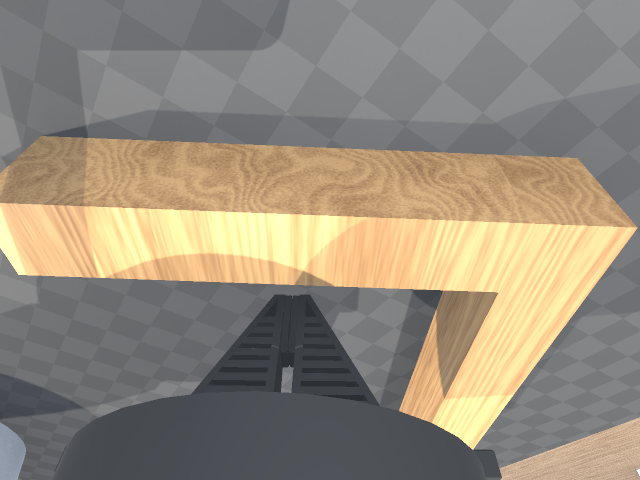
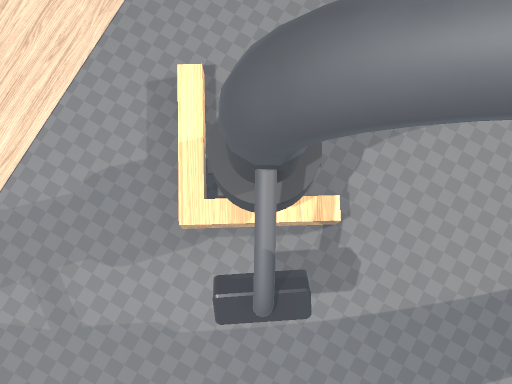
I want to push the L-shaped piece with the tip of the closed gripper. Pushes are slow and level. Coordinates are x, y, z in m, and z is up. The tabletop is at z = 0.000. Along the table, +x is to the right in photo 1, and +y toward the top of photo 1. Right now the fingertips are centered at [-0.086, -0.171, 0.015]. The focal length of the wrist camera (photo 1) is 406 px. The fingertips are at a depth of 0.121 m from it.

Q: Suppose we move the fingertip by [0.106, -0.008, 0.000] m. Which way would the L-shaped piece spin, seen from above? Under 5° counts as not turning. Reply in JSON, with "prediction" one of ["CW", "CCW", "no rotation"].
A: {"prediction": "no rotation"}

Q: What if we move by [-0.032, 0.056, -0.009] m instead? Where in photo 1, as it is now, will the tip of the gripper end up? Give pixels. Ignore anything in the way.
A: [139, 108]

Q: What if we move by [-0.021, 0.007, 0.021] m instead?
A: [201, 350]

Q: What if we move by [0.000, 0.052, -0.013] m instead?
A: [286, 120]

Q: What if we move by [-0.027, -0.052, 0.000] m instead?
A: [229, 387]

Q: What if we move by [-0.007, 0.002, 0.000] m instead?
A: [267, 297]
